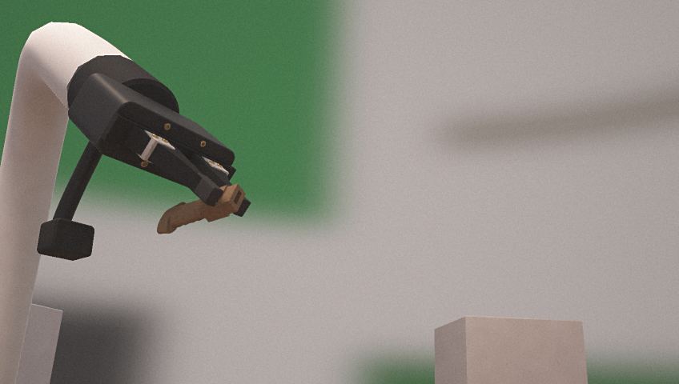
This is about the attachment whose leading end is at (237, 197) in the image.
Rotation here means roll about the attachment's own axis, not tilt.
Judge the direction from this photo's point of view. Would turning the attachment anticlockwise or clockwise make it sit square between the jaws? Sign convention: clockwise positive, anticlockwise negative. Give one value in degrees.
-30
